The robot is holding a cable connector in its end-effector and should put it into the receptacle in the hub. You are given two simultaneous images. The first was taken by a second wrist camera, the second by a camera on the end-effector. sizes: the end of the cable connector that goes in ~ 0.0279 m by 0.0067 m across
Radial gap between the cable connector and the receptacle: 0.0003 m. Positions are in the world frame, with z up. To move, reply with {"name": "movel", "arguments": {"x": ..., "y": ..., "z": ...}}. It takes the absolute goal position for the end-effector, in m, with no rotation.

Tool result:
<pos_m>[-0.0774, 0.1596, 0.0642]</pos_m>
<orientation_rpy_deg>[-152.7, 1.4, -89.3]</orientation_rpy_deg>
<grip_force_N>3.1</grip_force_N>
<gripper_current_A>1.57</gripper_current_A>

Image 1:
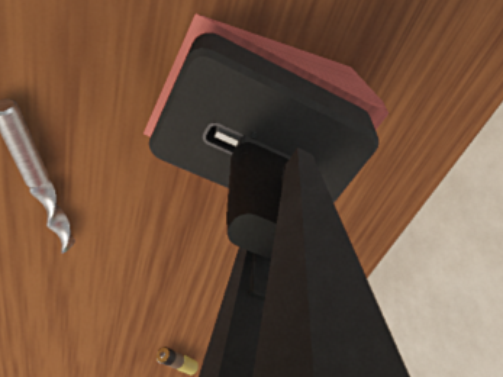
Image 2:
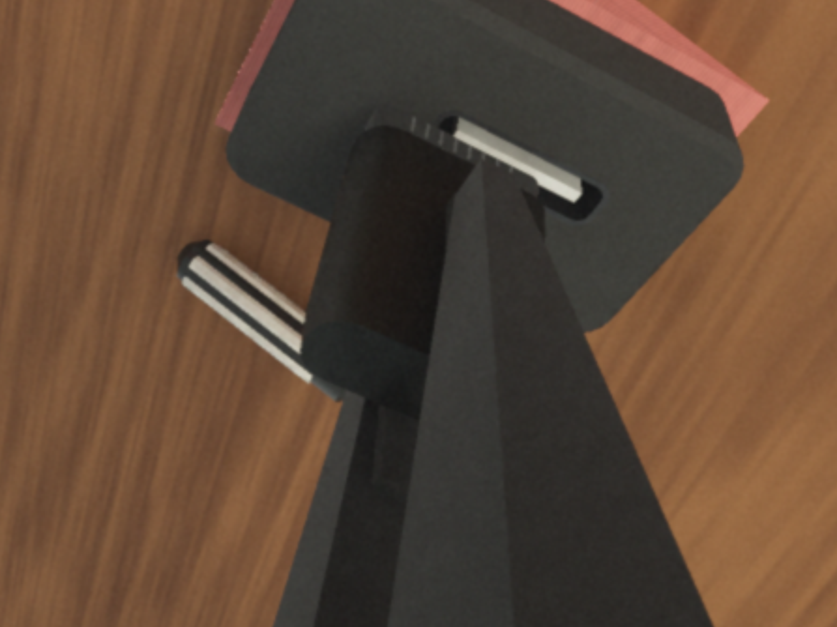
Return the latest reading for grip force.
3.1 N

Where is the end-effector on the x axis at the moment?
-0.0774 m
